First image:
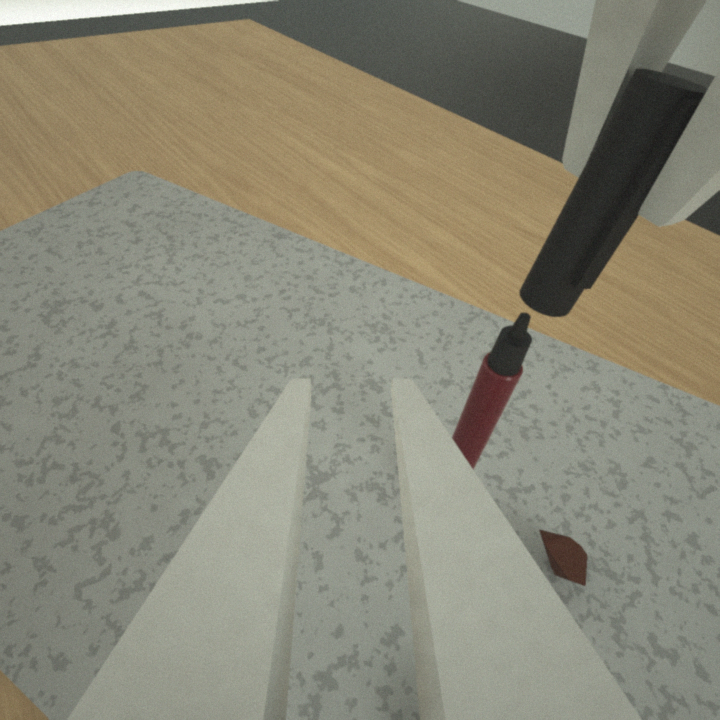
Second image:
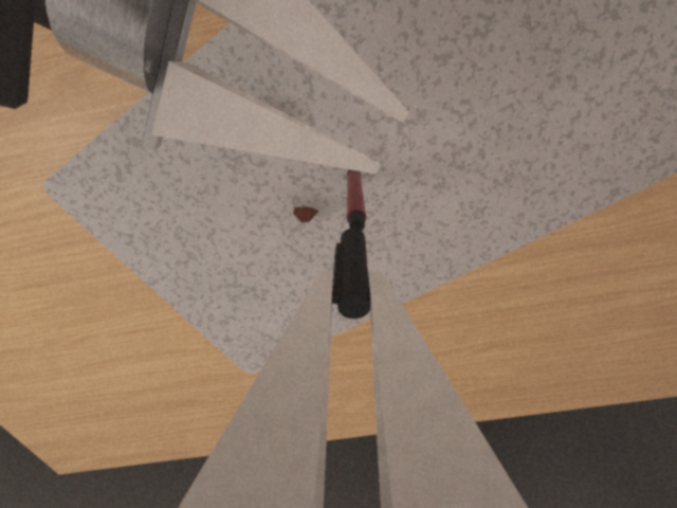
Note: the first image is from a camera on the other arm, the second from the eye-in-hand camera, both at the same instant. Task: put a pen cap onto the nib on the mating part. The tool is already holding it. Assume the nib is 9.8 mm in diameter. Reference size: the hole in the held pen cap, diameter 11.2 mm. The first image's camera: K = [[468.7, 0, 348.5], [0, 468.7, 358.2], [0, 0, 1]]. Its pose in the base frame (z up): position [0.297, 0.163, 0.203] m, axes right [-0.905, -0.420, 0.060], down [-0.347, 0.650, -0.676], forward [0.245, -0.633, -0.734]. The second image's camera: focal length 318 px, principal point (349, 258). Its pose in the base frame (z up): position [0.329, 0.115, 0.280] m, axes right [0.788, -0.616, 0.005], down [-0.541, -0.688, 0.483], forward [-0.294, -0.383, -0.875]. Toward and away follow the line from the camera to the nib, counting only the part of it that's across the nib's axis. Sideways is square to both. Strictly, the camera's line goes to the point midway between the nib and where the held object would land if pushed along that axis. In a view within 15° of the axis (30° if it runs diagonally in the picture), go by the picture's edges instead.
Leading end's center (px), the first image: (544, 301)
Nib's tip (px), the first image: (525, 315)
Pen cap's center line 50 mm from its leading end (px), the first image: (669, 85)
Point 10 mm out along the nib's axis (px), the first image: (538, 286)
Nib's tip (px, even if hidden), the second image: (357, 231)
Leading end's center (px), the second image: (352, 238)
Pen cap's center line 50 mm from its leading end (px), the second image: (354, 305)
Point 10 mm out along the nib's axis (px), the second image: (357, 239)
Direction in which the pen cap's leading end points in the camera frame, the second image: [0.00, -0.59, 0.81]
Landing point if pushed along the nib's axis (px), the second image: (352, 233)
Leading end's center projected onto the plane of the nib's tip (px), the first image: (534, 320)
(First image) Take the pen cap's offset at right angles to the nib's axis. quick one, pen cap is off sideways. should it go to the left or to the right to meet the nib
to the left
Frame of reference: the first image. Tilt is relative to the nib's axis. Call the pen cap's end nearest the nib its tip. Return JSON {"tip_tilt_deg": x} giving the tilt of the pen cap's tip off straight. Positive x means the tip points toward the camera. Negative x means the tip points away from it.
{"tip_tilt_deg": 6}
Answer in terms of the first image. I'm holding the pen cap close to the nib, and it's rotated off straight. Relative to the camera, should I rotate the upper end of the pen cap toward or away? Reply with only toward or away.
toward
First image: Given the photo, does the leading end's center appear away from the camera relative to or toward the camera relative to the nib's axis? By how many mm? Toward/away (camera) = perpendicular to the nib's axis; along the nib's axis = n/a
Toward, 0.5 mm
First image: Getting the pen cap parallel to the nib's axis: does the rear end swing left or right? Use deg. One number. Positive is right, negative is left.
-4
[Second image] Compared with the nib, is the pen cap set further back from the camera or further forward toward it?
Further back
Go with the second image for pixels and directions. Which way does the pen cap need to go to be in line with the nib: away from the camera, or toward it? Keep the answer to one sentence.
It needs to go toward the camera.
